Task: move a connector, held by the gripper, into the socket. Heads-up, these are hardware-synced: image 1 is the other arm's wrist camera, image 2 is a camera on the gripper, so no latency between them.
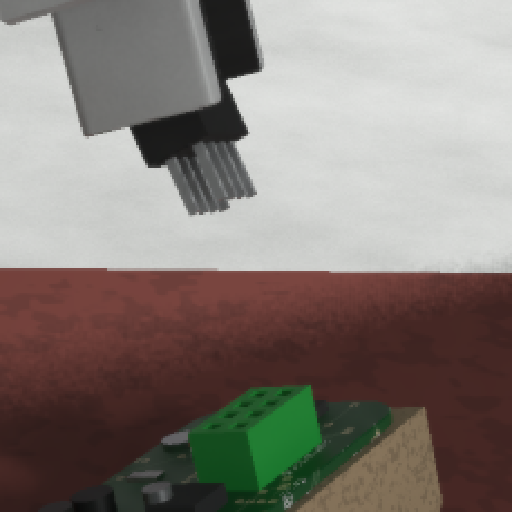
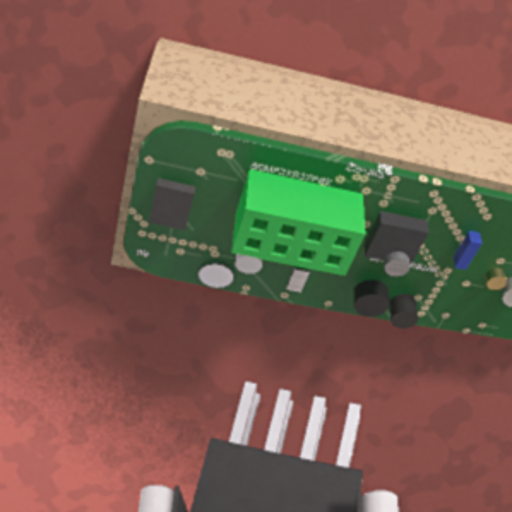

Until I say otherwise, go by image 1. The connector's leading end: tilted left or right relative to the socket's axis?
right

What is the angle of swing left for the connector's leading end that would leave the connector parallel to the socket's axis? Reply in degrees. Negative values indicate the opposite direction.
12

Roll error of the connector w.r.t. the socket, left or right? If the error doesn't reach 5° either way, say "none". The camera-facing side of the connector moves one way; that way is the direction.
right

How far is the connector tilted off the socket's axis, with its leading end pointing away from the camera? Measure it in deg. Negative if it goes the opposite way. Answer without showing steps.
-17

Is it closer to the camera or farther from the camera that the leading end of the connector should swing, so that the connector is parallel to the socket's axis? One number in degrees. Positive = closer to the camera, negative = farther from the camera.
-17

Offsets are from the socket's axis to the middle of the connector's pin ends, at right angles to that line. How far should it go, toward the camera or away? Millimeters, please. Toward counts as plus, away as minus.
-2.4 mm

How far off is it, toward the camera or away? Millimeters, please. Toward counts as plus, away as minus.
+2.4 mm

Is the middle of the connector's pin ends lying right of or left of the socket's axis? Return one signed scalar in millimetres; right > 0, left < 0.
3.0
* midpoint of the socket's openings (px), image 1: (249, 408)
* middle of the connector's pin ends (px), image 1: (223, 204)
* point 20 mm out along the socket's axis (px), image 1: (224, 296)
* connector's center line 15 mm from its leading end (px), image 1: (186, 120)
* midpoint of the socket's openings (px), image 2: (297, 243)
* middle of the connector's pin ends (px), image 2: (303, 400)
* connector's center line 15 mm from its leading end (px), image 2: (279, 497)
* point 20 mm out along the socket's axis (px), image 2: (295, 331)
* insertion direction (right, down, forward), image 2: [-0.01, -0.61, 0.79]
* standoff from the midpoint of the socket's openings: 35.5 mm
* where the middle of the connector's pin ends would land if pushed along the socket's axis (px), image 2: (305, 230)
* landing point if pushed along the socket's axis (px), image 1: (267, 408)
